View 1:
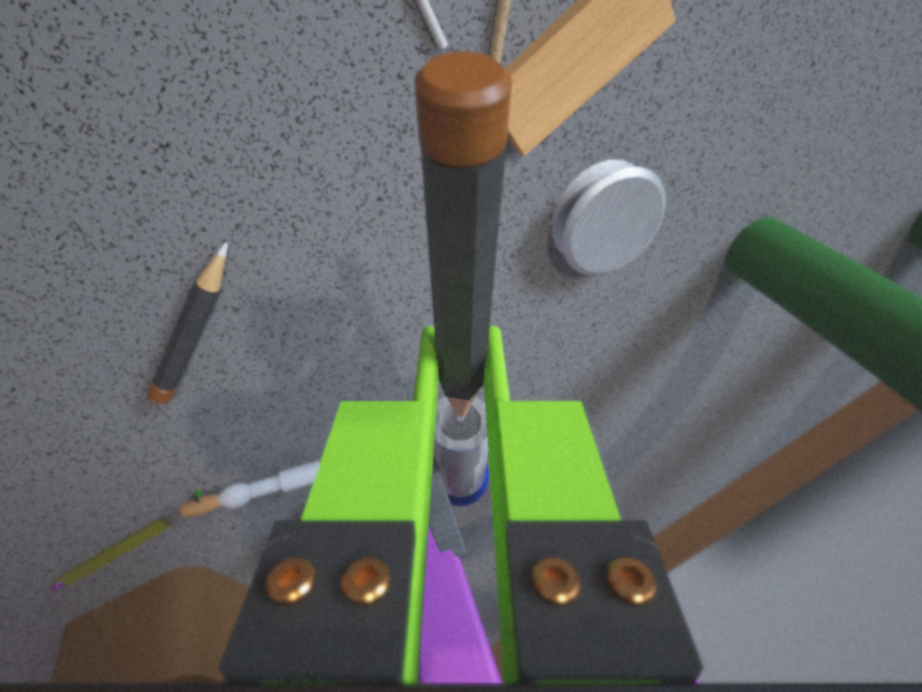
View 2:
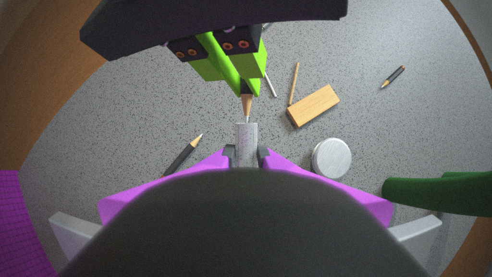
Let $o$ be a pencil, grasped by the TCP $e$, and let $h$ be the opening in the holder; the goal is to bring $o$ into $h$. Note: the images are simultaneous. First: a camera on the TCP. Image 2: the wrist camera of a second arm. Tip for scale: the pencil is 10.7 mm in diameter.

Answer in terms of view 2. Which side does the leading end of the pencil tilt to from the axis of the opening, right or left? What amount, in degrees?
0°

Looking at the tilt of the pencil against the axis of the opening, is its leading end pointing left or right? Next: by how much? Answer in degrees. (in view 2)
0°

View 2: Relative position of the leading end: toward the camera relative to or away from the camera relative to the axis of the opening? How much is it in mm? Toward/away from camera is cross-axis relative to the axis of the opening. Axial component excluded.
0.1 mm away
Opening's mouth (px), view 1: (460, 420)
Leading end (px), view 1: (460, 419)
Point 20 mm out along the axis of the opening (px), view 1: (460, 384)
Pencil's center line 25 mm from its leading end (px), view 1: (460, 371)
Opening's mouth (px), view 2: (246, 123)
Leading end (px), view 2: (246, 123)
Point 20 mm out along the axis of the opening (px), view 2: (246, 95)
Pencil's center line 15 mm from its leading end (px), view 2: (246, 102)
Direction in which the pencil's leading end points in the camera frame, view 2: [-0.01, 0.99, 0.14]
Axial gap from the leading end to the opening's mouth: 0.2 mm
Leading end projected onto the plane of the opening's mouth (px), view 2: (246, 123)
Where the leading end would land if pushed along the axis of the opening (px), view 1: (460, 420)
